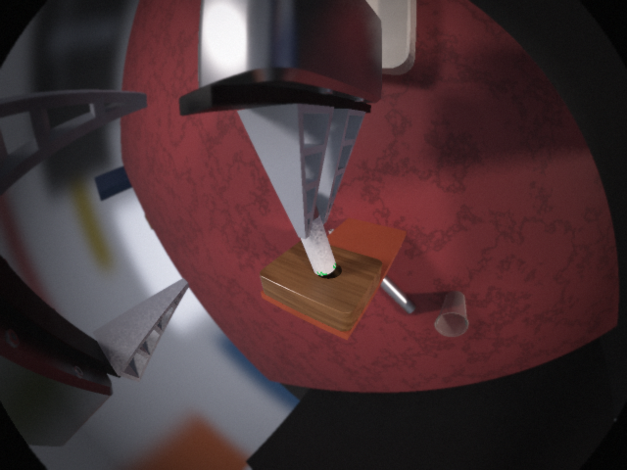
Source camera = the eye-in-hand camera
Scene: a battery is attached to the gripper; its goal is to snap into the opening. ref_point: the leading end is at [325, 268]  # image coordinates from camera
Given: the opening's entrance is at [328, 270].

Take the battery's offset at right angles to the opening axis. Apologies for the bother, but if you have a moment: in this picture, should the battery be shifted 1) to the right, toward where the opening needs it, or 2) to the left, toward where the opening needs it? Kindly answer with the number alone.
1
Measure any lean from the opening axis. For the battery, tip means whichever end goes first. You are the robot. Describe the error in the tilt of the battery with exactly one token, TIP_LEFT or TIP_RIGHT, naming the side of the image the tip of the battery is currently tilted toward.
TIP_RIGHT
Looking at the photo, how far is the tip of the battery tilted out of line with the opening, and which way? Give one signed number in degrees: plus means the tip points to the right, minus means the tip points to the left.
15°
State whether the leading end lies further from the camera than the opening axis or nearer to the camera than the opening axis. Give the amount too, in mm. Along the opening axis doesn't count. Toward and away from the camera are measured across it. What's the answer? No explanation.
nearer, 1.4 mm
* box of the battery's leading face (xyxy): [314, 260, 336, 275]
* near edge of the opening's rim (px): [328, 278]
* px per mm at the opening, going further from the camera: 1.0
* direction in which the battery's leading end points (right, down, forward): [0.30, 0.83, 0.47]
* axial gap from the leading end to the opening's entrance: 2.9 mm
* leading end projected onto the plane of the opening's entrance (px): [325, 271]
